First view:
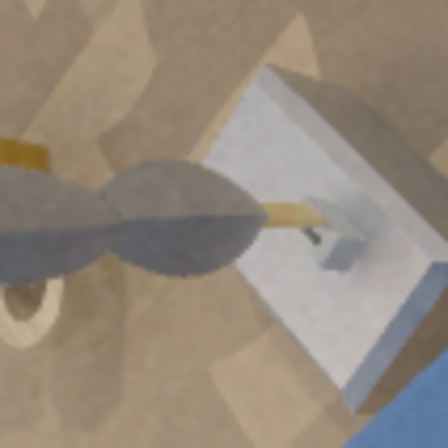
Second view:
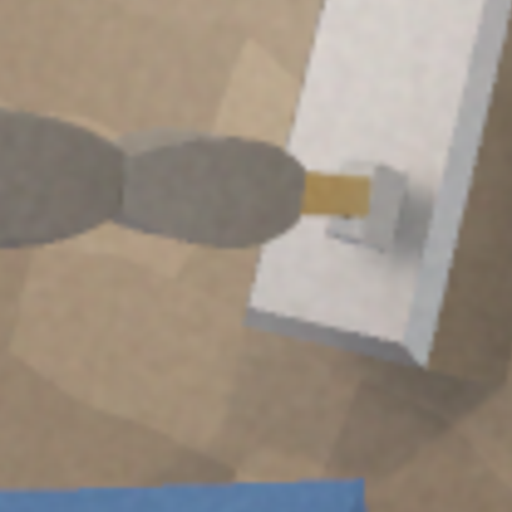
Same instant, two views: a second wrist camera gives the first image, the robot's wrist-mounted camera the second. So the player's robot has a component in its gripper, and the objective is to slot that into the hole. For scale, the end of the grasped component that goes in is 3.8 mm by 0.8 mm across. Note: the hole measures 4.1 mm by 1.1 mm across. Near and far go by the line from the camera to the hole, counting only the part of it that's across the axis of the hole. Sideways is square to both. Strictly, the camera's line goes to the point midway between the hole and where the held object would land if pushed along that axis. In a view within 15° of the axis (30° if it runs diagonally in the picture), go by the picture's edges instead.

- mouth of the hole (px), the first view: (308, 231)
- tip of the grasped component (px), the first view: (313, 214)
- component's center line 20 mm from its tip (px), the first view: (189, 217)
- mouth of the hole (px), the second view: (350, 198)
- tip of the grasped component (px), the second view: (366, 197)
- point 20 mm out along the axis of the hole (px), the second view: (213, 145)
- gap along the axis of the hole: 0.5 mm
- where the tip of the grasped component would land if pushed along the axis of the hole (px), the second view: (369, 198)
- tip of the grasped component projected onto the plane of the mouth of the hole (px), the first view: (316, 214)
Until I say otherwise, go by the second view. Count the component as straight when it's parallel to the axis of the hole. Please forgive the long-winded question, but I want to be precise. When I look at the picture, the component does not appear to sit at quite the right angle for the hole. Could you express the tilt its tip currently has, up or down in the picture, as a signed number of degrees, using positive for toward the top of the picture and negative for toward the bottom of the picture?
+10.4°
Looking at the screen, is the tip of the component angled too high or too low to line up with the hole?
Too high
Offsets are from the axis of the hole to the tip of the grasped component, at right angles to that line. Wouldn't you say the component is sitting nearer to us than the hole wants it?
Yes
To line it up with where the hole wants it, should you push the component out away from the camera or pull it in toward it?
Push out
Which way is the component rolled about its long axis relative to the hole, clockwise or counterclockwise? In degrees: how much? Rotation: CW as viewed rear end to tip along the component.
Unclear from this view: somewhere between 14.0 degrees clockwise and 16.0 degrees counterclockwise. A closer look or another angle would help.
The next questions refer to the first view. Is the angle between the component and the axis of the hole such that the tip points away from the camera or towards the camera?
away
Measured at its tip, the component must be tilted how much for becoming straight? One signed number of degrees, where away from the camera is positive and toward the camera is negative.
-7.9°
